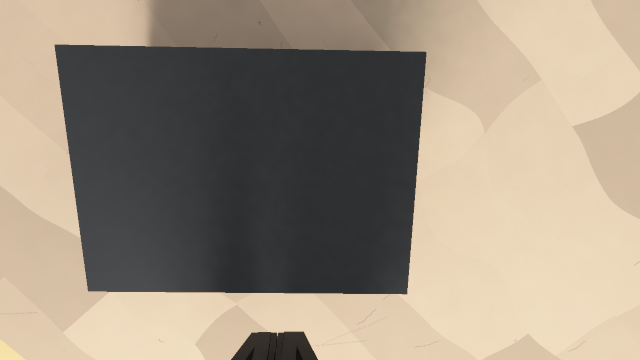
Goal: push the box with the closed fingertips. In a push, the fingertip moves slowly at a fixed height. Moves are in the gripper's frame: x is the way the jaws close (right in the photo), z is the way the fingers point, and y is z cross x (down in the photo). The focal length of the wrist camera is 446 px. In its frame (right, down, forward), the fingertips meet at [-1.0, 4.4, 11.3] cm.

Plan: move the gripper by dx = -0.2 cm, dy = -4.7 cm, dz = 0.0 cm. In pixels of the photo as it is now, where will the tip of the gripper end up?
[259, 171]

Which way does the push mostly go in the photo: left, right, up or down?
up

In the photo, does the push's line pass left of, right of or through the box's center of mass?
Through it

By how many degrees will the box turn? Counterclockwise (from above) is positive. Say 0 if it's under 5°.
0
